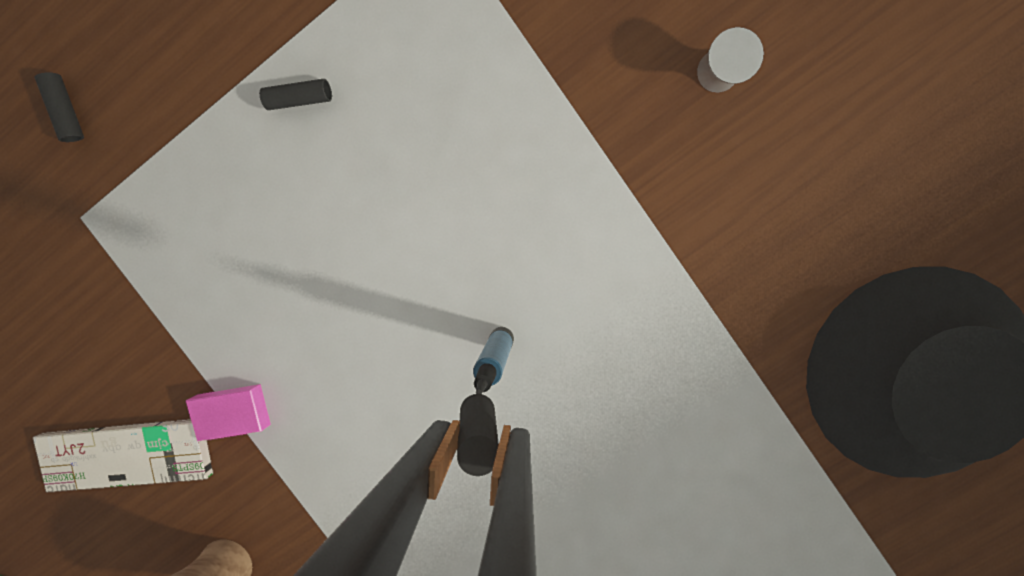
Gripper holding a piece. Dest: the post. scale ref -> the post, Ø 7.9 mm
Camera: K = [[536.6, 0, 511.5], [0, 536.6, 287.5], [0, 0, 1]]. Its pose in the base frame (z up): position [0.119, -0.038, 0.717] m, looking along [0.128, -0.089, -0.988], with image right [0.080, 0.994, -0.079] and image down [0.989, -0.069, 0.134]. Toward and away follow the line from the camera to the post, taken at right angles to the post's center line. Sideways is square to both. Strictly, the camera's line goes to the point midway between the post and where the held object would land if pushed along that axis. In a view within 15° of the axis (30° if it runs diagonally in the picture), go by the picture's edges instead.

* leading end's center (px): (477, 410)
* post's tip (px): (478, 392)
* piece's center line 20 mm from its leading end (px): (477, 435)
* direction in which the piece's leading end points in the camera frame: [-0.07, -0.13, 0.99]
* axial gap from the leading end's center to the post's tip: 27 mm
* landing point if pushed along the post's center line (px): (487, 384)

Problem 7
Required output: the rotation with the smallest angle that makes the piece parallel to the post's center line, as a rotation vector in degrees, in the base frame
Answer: [9, -1, 0]

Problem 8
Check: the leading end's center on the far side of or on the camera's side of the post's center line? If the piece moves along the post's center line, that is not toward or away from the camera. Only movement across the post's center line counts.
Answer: camera's side

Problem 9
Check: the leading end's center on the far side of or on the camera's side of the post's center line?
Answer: camera's side

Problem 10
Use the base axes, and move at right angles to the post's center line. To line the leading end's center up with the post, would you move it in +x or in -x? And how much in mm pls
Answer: 3 mm +x

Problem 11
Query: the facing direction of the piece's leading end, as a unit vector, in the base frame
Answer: [-0.01, -0.15, -0.99]

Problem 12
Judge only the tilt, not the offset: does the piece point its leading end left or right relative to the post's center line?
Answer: left

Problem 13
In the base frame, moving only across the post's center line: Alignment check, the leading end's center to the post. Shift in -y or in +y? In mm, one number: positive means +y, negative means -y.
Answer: -4

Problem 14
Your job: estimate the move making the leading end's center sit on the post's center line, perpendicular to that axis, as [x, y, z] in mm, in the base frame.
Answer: [3.0, -3.7, 0.0]
